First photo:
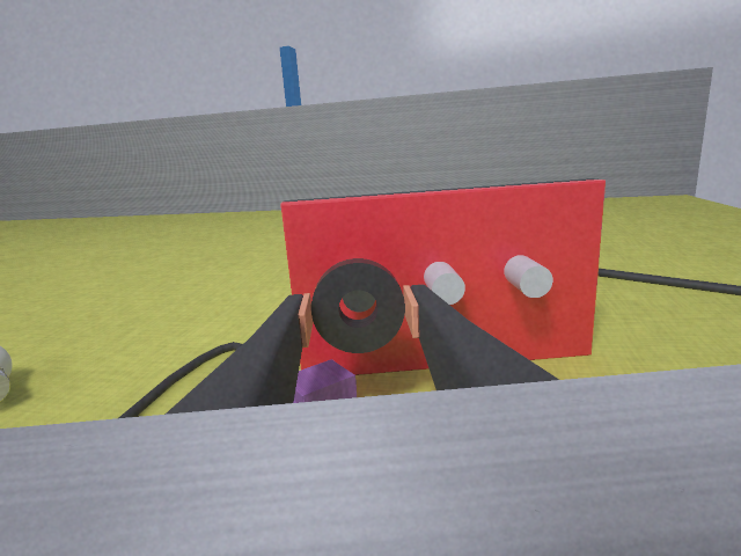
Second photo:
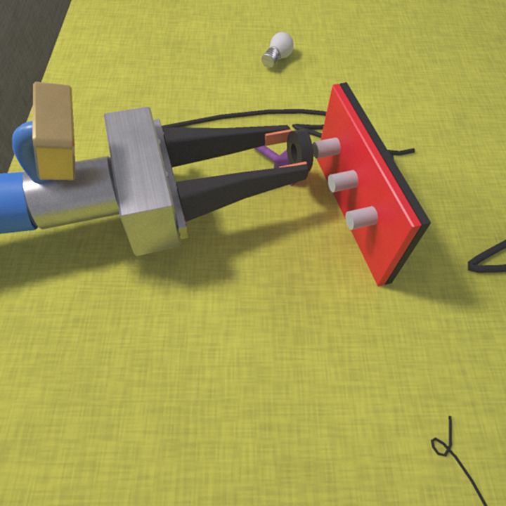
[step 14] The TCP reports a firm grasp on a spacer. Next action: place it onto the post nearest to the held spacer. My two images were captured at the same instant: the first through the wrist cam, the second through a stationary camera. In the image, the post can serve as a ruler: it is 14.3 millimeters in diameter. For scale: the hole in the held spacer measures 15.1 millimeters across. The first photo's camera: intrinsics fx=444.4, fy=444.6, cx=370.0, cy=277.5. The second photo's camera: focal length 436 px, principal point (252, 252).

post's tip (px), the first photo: (359, 296)
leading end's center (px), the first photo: (357, 301)
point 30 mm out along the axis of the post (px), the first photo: (361, 322)
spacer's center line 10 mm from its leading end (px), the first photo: (358, 308)
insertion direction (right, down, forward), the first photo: [-0.05, -0.28, 0.96]
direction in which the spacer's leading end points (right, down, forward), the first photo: [-0.05, -0.22, 0.98]
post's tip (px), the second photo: (315, 150)
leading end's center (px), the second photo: (305, 150)
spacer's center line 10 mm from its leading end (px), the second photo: (294, 152)
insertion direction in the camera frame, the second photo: [0.96, -0.22, 0.16]
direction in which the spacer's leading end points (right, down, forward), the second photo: [0.96, -0.18, 0.22]
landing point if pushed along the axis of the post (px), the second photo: (315, 149)
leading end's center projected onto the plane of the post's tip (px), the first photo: (357, 294)

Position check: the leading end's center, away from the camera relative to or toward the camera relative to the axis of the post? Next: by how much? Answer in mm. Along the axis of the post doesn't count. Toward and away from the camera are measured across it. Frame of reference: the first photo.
toward, 0.7 mm
